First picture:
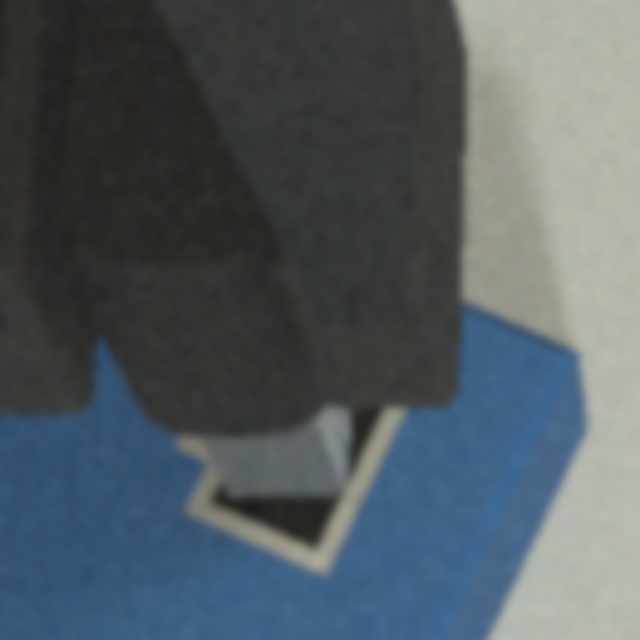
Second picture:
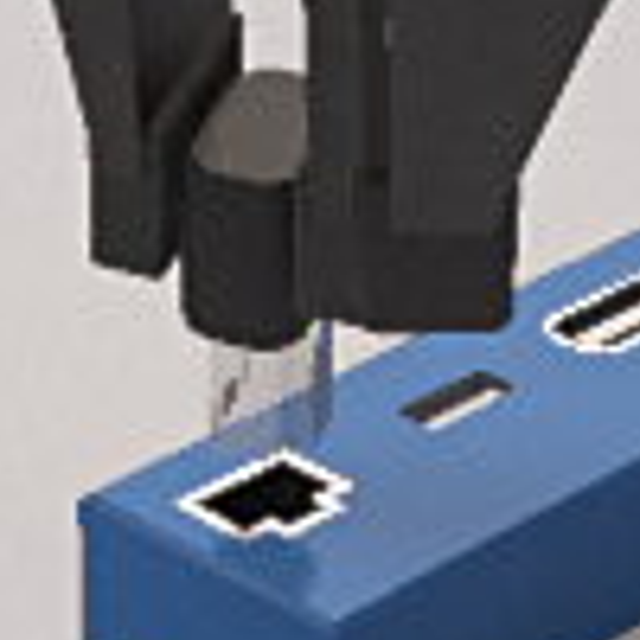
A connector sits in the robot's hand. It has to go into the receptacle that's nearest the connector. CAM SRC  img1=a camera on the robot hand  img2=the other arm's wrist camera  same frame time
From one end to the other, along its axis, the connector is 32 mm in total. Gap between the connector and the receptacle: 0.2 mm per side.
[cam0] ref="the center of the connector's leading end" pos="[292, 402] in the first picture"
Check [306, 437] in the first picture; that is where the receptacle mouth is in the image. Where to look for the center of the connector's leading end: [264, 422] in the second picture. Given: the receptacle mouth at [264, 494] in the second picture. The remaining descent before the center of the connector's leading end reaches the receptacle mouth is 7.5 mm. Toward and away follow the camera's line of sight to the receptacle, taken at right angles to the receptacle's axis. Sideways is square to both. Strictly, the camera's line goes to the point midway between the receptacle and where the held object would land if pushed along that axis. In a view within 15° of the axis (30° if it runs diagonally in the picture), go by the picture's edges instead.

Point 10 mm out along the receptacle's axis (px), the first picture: [285, 391]
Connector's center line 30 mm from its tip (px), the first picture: [181, 135]
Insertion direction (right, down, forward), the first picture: [-0.05, 0.14, 0.99]
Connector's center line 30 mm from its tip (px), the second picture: [267, 145]
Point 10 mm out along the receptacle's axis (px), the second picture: [265, 397]
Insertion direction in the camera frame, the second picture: [-0.03, 0.82, 0.58]
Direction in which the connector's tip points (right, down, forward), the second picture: [-0.03, 0.70, 0.71]
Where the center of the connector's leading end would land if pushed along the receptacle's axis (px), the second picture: [263, 495]
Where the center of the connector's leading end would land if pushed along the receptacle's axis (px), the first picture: [308, 436]
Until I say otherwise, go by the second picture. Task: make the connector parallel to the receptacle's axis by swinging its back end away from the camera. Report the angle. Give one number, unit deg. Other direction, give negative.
10
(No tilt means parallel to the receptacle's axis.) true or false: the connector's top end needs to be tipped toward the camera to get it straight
false
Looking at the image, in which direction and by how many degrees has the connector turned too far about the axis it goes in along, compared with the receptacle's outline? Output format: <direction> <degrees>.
counterclockwise 25
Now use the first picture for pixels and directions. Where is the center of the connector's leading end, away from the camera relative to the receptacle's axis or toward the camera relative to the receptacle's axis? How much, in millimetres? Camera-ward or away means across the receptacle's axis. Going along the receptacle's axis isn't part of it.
0.0 mm
